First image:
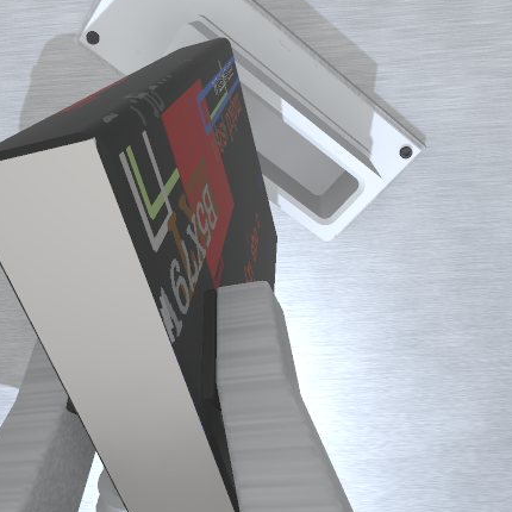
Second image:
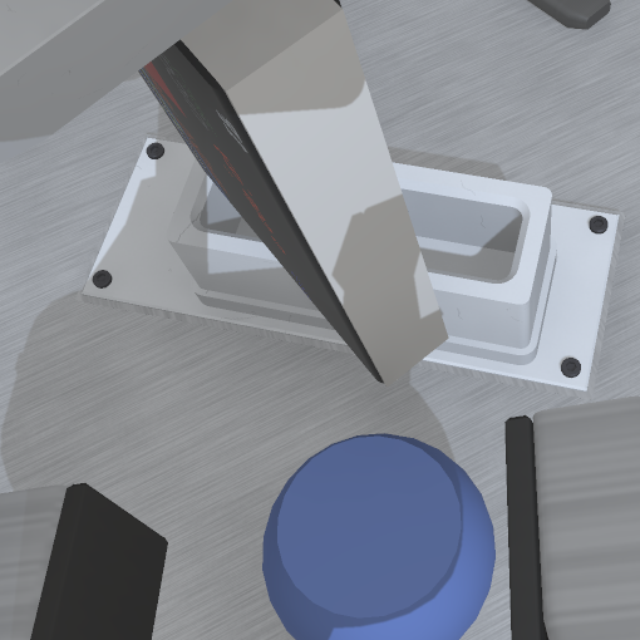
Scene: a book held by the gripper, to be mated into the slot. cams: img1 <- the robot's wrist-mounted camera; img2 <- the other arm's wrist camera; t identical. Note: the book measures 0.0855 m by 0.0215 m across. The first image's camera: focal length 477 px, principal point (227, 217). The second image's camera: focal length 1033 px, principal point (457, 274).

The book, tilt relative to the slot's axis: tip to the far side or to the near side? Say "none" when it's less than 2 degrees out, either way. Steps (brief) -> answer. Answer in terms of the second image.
If it were straight, the book would be seen about 30° from end-on
It's seen about 29° from end-on
Its back end leans 30 - 29 = 1° to the near side, so its tip points to the far side
=> none

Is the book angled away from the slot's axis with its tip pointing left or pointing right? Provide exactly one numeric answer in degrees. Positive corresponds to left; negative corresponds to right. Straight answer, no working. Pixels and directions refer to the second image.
-3

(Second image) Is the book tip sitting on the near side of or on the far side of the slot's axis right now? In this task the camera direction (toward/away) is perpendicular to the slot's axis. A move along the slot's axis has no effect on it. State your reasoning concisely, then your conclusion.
The second image: tip at (318, 245), slot at (358, 214)
The first image: tip at (229, 153), slot at (262, 141)
Let g be the gap along the axis, d the offset away from the second image's camera, and s the offset to the right in the second image
s ≈ -12.5 mm
In the second image it looks -5.0 mm out along the axis: 0.51 g + 0.86 d + 0.04 s = -5.0
In the first image it looks 4.5 mm out along the axis: 0.27 g - 0.96 d + 0.1 s = 4.5
Solving: g = 0.9 mm, d = -5.7 mm
=> Near side

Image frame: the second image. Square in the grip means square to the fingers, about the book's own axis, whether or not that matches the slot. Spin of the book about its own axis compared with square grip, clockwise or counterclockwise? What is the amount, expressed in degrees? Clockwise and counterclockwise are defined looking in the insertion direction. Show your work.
Across its tip, its midline runs from (288, 268) to (348, 223)
Square in the fingers, that would run from (288, 269) to (348, 222)
So it's rolled about 1° clockwise
=> 1 degree clockwise

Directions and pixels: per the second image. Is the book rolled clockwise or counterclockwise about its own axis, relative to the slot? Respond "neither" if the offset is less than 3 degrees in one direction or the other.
Clockwise

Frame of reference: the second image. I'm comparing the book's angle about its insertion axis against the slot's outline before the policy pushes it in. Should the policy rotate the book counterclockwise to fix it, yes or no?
Yes.
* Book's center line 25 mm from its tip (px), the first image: (221, 175)
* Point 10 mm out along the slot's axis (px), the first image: (262, 149)
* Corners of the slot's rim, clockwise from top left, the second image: (220, 154), (524, 205), (508, 279), (193, 223)
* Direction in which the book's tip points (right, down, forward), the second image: [0.10, 0.40, 0.91]
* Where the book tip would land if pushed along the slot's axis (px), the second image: (319, 247)
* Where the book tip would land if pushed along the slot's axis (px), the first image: (229, 152)

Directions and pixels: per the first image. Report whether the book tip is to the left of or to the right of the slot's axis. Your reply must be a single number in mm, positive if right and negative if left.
-12.4

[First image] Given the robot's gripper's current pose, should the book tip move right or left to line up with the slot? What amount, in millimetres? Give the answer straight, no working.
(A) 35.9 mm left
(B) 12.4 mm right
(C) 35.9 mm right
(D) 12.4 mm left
B
